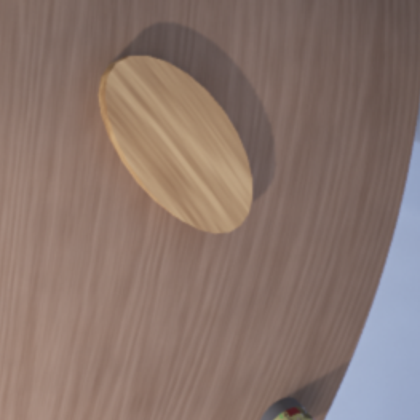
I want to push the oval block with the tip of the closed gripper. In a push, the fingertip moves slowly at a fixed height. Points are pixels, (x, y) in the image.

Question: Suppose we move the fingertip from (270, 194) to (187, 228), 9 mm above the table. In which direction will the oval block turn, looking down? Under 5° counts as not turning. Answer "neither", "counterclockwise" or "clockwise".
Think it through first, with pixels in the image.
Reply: In the image, it goes mostly left.
The center of mass is at (181, 146).
The push's line passes below the center of mass.
Pushing left, below the center of mass, turns it clockwise.
Answer: clockwise
